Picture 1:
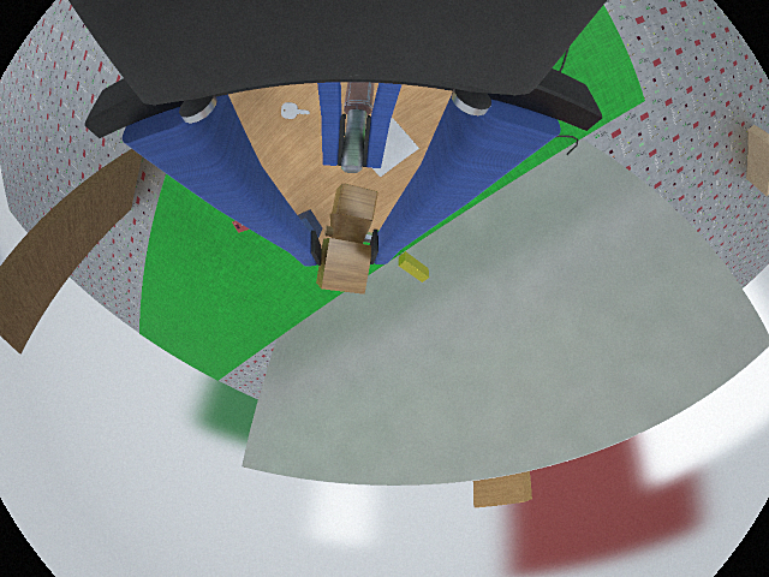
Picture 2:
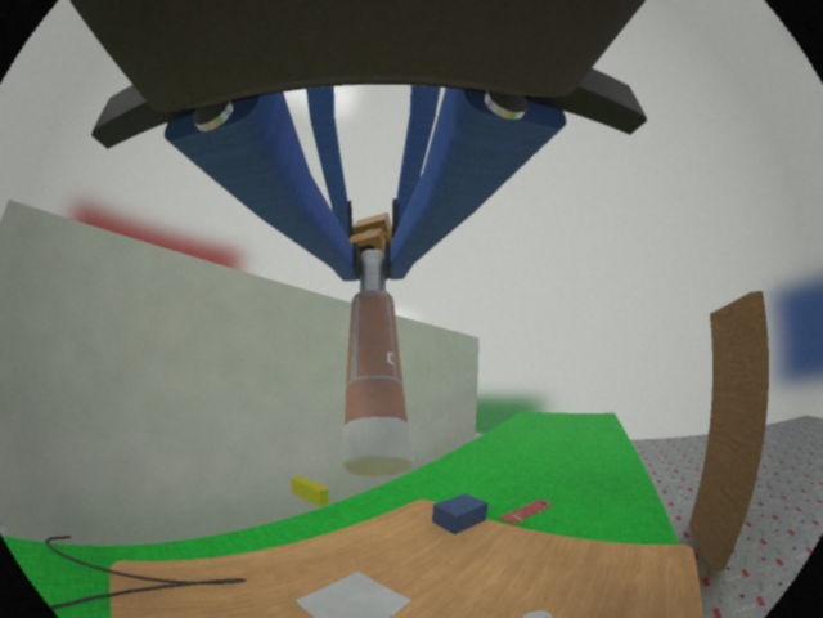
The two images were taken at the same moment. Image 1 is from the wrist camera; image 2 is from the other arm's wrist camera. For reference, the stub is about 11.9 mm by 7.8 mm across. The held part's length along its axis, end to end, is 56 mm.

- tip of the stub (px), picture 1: (351, 171)
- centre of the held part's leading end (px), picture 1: (356, 189)
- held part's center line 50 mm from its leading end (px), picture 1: (341, 277)
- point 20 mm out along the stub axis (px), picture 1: (348, 204)
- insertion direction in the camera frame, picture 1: [0.04, -1.00, 0.03]
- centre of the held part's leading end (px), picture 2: (366, 252)
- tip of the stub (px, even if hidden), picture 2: (372, 254)
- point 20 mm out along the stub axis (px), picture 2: (372, 239)
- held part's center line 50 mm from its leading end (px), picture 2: (375, 231)
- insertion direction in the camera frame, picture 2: [0.11, 0.61, -0.78]
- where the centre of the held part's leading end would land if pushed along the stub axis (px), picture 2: (365, 260)
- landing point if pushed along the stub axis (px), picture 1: (358, 174)
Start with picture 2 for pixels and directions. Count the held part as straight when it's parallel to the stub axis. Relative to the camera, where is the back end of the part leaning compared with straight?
Away from the camera
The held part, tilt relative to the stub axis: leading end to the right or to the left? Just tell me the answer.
left
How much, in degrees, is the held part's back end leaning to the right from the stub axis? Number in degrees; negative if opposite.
7
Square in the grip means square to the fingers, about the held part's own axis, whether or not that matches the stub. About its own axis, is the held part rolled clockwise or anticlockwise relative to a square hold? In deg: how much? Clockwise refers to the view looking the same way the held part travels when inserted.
clockwise, 14 degrees
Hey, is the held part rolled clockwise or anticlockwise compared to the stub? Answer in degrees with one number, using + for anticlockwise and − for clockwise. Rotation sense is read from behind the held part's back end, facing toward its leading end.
-16
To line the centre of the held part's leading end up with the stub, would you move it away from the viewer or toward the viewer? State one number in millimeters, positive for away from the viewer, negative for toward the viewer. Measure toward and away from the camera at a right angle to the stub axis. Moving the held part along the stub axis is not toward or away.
-3.8
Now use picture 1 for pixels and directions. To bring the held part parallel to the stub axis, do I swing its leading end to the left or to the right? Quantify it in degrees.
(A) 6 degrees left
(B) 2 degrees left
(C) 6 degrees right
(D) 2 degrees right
A
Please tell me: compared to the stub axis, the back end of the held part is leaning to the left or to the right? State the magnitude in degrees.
left, 6 degrees
